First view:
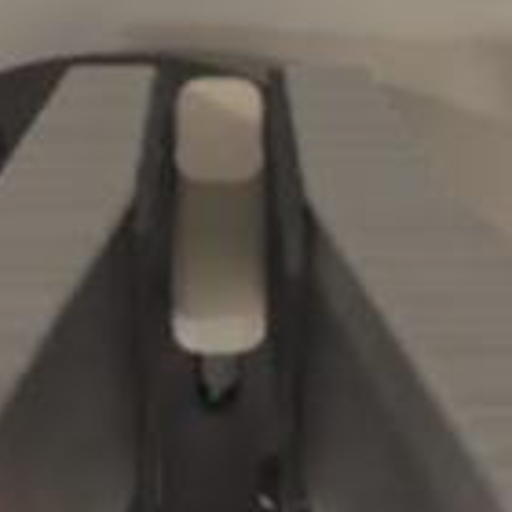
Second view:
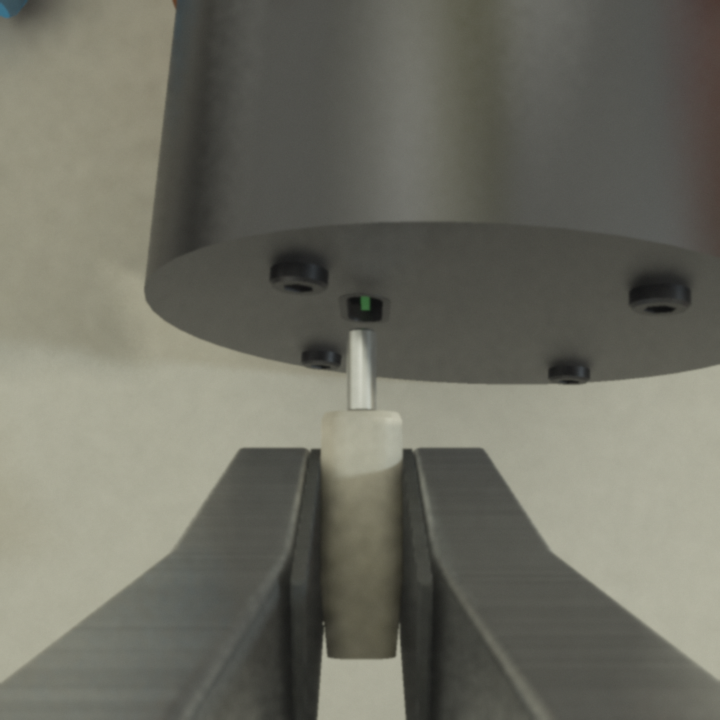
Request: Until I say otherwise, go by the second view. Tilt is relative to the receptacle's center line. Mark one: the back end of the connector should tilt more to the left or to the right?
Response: left
